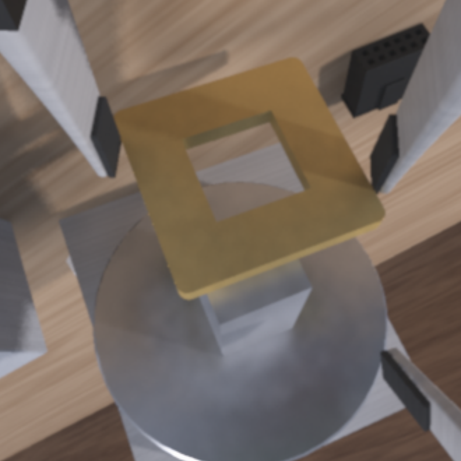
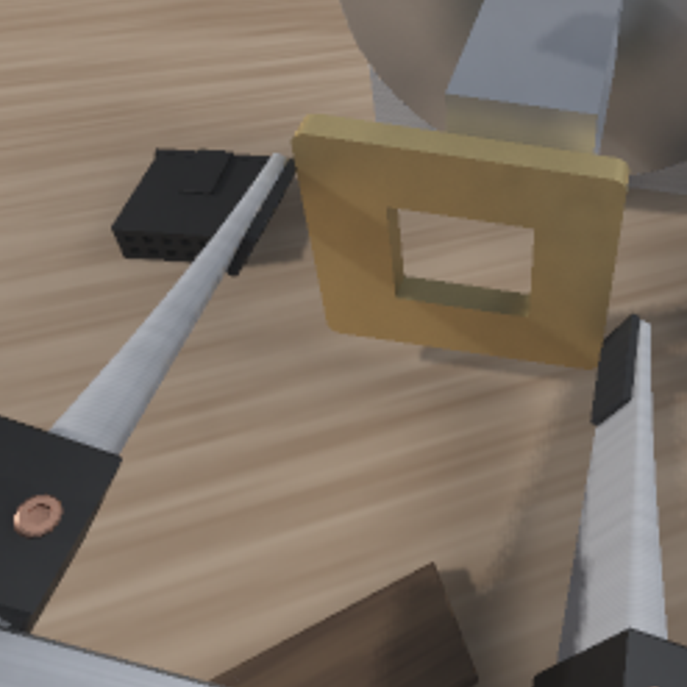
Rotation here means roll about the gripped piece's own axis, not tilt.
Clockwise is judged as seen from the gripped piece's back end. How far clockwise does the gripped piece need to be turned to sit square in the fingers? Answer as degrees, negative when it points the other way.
+26
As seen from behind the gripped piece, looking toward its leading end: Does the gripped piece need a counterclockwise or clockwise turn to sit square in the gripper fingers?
Clockwise
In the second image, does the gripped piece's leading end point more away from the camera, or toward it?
Away
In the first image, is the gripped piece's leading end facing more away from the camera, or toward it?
Away
